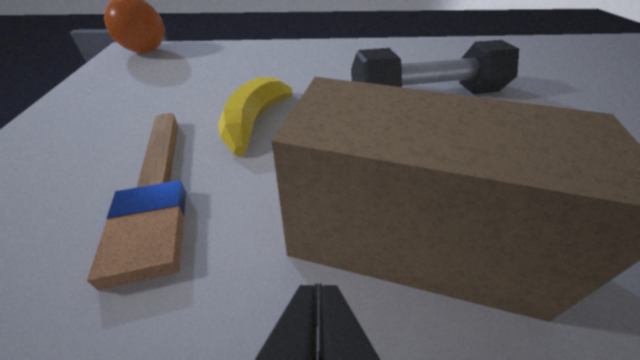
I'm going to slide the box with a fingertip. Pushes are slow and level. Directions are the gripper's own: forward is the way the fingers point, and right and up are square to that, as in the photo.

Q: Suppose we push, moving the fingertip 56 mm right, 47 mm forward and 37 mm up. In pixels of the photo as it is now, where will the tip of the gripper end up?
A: (429, 179)

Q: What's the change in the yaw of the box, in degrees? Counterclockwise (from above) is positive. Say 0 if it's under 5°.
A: 0
